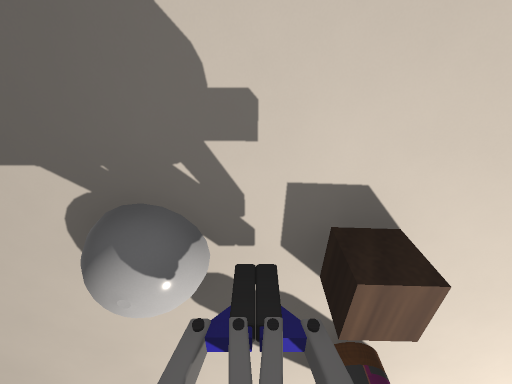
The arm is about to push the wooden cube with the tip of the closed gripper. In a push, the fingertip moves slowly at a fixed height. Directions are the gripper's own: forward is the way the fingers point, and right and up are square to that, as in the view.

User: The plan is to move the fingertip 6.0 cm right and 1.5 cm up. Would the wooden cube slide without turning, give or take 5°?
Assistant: No

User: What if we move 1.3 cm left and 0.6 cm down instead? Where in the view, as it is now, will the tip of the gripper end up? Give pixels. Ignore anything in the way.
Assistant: [231, 281]
